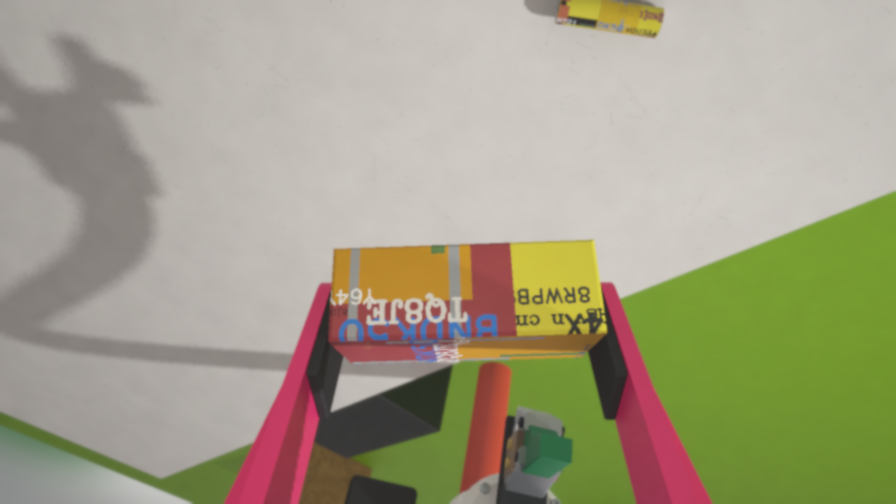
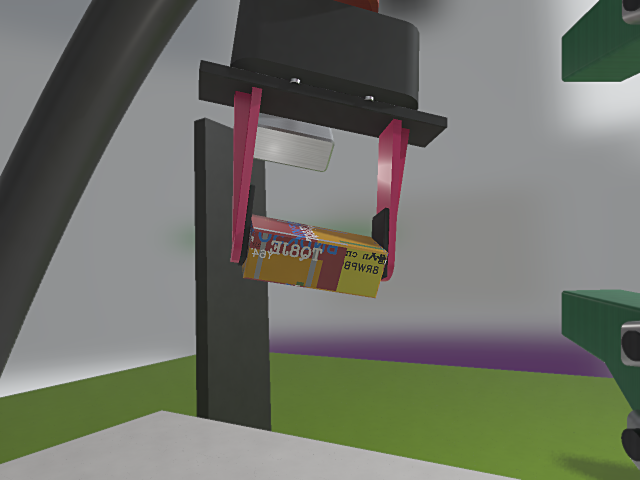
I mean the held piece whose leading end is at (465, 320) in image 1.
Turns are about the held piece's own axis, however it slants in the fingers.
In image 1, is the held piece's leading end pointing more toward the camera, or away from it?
away
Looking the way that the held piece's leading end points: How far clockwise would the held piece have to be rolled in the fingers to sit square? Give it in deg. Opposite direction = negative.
+2
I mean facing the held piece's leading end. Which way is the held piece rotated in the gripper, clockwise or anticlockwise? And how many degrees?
2° clockwise
